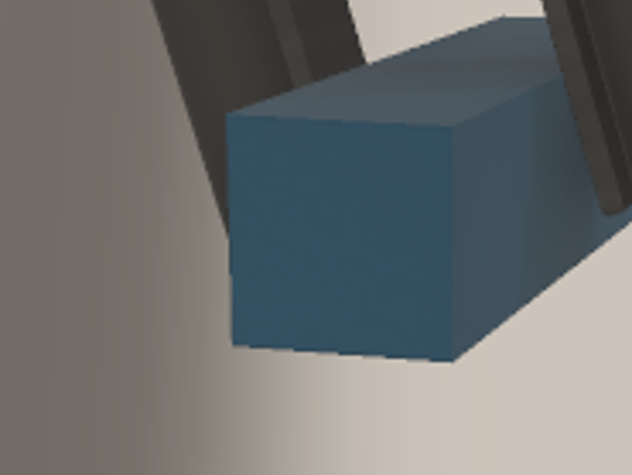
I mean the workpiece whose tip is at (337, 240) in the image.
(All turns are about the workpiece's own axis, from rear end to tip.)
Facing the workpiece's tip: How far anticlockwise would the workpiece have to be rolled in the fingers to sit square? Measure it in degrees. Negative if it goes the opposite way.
18
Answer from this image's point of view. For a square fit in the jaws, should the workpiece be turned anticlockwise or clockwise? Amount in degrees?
18 degrees anticlockwise
